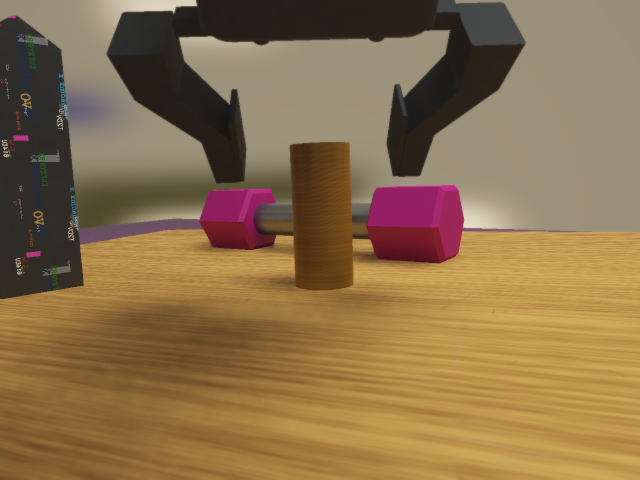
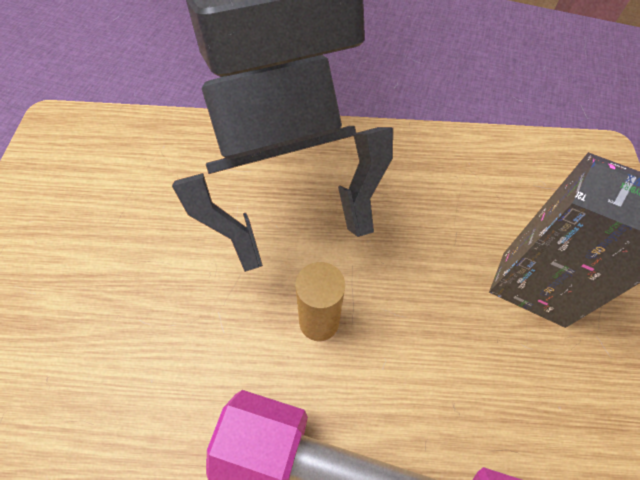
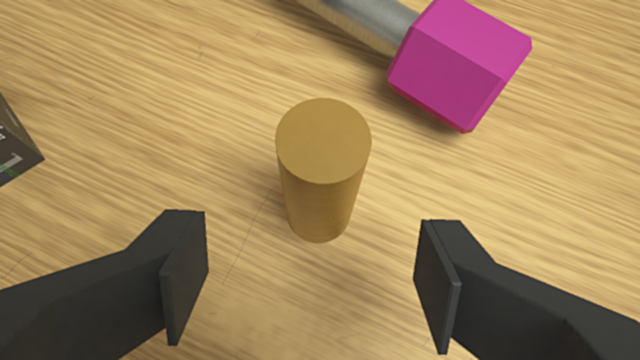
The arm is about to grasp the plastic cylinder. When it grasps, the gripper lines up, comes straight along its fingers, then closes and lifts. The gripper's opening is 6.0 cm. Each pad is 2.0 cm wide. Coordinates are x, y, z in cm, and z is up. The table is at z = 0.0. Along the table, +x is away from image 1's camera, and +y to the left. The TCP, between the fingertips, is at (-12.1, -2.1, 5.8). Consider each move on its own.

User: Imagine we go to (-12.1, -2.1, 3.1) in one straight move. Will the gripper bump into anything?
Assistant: No.

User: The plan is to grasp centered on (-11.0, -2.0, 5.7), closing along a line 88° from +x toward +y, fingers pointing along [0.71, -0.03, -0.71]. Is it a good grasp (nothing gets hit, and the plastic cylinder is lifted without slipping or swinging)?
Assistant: No.

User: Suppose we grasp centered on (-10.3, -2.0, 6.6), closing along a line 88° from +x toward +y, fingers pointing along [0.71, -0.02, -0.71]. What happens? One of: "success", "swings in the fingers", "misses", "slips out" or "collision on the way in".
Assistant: slips out

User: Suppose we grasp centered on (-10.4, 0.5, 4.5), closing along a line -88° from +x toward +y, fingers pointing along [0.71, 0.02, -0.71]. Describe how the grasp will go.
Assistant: A finger hits the plastic cylinder on the way in.

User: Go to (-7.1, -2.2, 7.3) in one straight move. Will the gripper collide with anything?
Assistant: No

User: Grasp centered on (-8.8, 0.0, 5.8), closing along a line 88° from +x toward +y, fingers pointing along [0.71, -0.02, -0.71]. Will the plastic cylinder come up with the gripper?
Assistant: No.
